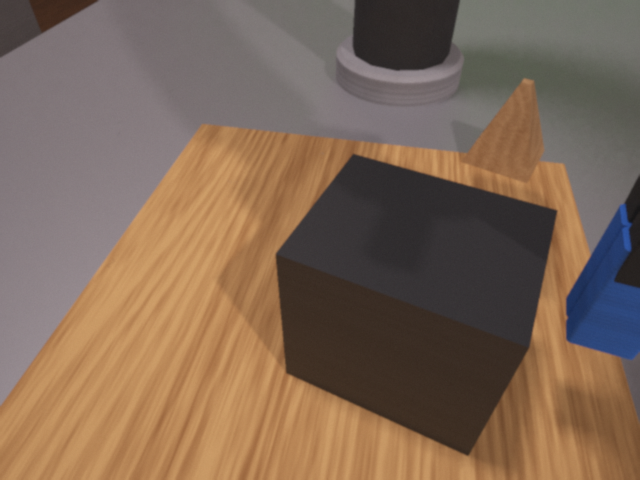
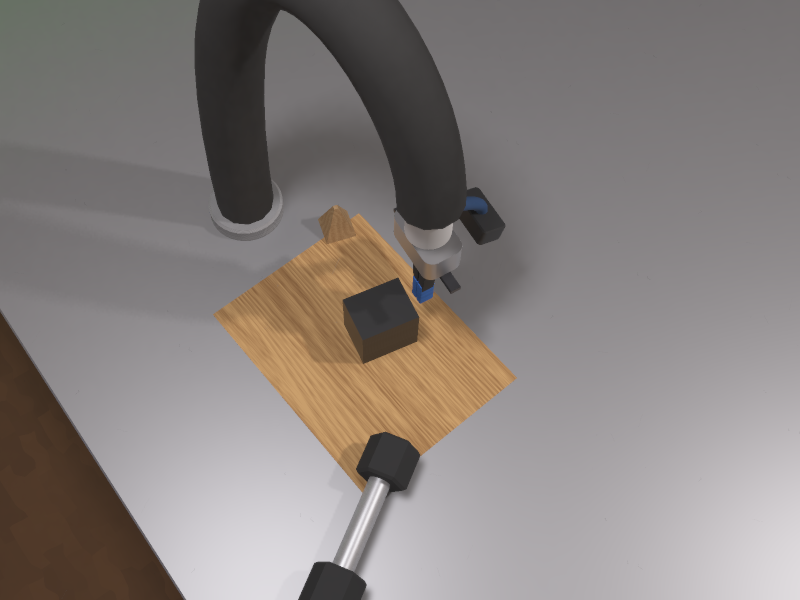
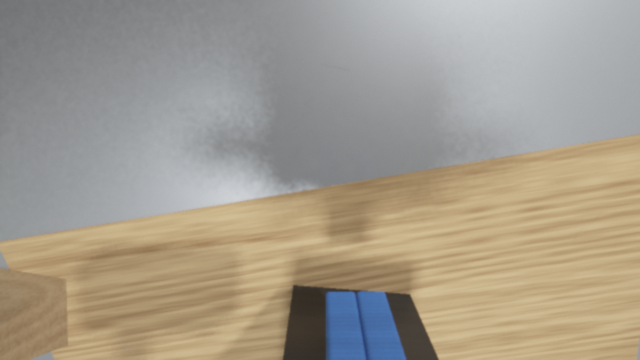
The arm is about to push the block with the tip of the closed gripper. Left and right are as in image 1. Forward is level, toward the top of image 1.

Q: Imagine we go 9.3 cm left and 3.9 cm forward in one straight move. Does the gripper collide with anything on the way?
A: Yes
